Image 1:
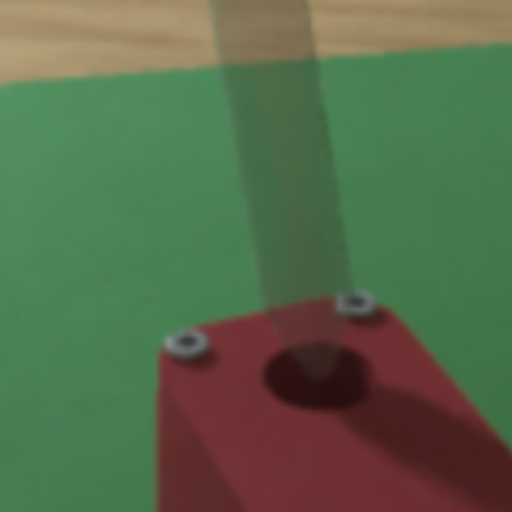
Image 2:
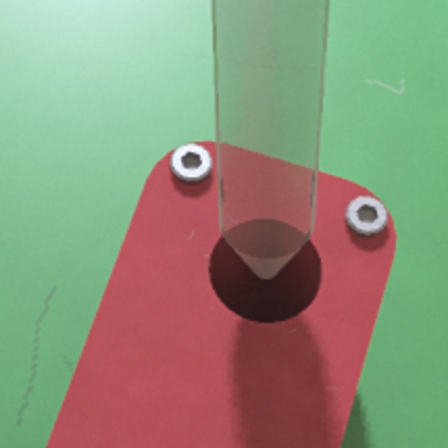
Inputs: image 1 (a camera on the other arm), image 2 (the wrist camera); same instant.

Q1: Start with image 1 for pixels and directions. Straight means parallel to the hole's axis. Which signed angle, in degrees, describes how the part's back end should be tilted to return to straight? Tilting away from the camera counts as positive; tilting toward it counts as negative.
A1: -5°

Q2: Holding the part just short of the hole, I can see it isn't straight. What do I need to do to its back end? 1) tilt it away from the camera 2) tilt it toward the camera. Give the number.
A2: 2

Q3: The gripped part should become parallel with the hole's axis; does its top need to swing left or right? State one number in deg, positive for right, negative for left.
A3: +11

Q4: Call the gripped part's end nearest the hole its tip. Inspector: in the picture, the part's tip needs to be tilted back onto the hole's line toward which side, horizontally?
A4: Left
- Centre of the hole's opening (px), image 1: (319, 376)
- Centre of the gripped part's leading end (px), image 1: (320, 373)
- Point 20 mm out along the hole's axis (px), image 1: (325, 255)
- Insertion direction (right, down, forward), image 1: [-0.05, 0.90, 0.43]
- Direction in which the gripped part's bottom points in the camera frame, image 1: [0.14, 0.93, 0.34]
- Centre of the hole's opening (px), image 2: (265, 270)
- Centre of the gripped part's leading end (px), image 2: (265, 269)
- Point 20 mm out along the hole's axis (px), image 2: (279, 206)
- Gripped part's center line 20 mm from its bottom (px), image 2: (267, 179)
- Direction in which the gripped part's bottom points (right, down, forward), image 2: [0.01, 0.54, 0.84]
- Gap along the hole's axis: 0.5 mm
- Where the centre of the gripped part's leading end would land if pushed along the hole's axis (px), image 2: (265, 271)
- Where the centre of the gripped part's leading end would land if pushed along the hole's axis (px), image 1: (320, 376)
